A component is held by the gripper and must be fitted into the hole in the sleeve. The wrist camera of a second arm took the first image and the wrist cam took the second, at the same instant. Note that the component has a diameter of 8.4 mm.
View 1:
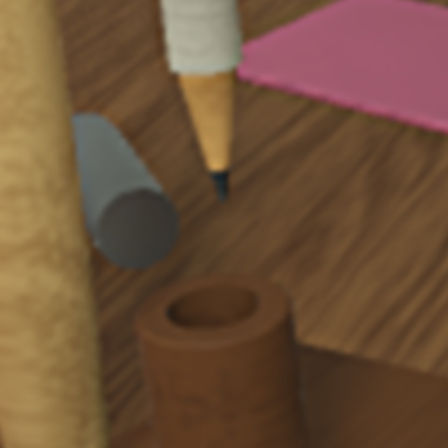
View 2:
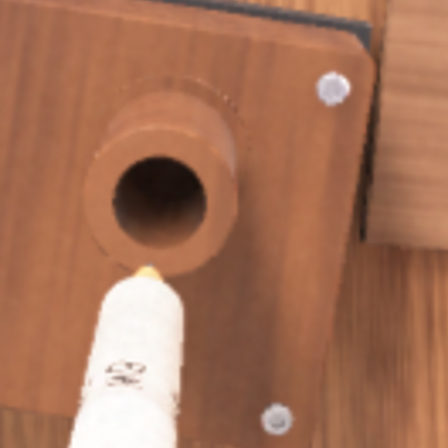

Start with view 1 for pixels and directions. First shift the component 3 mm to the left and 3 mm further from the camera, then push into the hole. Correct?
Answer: Not yet. That move goes the wrong way. Move the component 3 mm to the left and 3 mm nearer to the camera. Then guide it straight in.
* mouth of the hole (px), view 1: (213, 307)
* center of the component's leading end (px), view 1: (223, 200)
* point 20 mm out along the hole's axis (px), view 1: (191, 150)
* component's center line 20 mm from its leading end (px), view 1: (203, 37)
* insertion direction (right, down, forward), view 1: [0.10, 0.91, 0.41]
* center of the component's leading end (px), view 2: (149, 266)
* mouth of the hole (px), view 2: (159, 202)
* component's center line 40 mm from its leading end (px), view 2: (129, 407)
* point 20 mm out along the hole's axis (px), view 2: (151, 245)
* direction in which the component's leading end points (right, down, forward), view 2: [0.07, -0.14, 0.99]
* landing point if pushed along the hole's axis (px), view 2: (154, 239)
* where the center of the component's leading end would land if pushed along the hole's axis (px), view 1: (235, 290)

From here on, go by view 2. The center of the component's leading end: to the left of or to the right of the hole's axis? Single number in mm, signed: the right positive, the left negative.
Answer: -1
